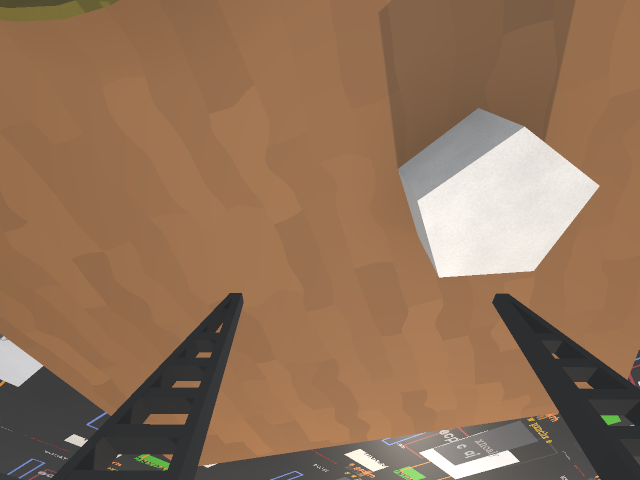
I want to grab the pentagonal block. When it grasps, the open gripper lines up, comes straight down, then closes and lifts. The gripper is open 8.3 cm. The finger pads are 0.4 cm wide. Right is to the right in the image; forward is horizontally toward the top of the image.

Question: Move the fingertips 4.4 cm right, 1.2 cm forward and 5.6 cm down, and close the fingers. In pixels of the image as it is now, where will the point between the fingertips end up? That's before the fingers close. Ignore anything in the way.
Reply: (449, 193)

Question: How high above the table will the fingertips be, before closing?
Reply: 1.6 cm

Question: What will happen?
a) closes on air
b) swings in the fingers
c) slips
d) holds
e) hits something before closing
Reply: e

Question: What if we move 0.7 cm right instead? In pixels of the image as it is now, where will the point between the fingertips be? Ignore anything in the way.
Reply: (389, 297)

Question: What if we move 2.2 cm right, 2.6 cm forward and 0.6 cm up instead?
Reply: (462, 240)

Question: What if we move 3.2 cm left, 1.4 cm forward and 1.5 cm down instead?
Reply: (274, 237)

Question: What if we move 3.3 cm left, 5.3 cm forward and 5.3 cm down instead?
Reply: (277, 99)

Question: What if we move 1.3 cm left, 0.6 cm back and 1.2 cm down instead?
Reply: (329, 287)

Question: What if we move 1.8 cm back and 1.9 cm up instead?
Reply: (371, 382)

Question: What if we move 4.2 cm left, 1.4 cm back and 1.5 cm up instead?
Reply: (238, 364)

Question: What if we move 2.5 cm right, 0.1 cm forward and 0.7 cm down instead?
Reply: (438, 283)
